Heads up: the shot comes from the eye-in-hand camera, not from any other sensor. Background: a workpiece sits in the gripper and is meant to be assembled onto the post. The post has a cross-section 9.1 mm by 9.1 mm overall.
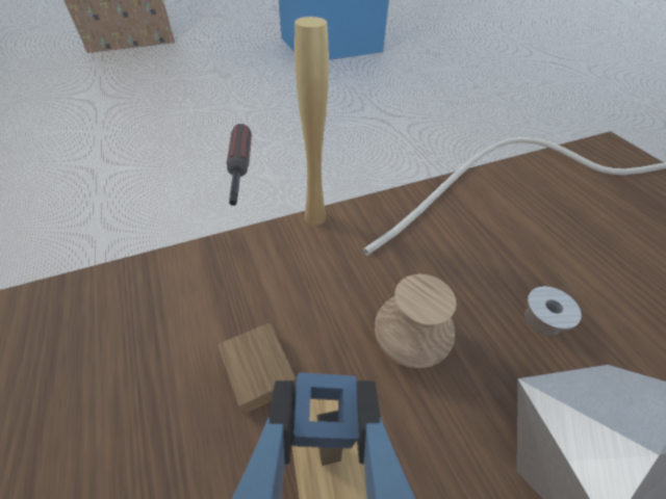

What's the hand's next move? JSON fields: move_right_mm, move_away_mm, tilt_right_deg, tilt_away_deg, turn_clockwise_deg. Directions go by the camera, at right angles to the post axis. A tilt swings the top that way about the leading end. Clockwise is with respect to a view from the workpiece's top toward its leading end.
{"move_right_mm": 3.0, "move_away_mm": 0.6, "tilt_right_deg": -8, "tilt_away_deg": -2, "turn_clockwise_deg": -12}
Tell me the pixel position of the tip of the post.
(330, 423)
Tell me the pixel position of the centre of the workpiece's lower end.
(322, 415)
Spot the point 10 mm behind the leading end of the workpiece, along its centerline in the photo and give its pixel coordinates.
(326, 405)
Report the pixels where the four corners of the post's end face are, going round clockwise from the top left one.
(319, 415), (337, 411), (341, 430), (323, 435)
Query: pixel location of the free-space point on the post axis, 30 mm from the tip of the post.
(332, 393)
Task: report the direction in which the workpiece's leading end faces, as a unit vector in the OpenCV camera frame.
[-0.16, 0.68, 0.71]
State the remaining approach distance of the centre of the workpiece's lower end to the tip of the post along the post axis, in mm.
10 mm
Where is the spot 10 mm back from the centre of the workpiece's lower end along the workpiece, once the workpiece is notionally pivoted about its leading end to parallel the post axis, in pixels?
(322, 405)
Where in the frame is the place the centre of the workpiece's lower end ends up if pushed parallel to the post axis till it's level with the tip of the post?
(322, 424)
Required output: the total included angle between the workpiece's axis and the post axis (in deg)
8.3°
